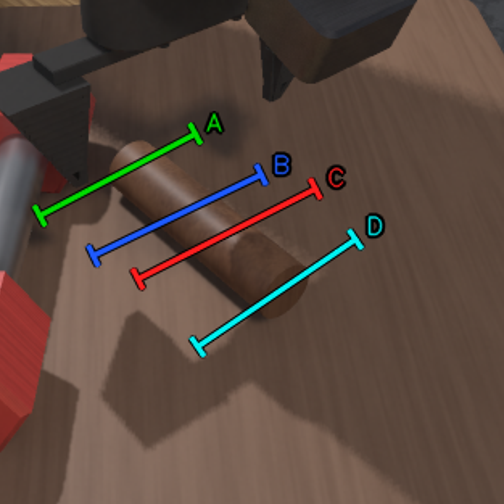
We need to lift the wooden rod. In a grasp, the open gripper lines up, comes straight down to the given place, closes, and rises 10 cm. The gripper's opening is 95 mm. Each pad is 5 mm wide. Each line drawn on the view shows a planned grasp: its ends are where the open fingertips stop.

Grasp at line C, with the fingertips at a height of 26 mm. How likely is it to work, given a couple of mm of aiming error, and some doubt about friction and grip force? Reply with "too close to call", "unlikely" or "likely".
unlikely
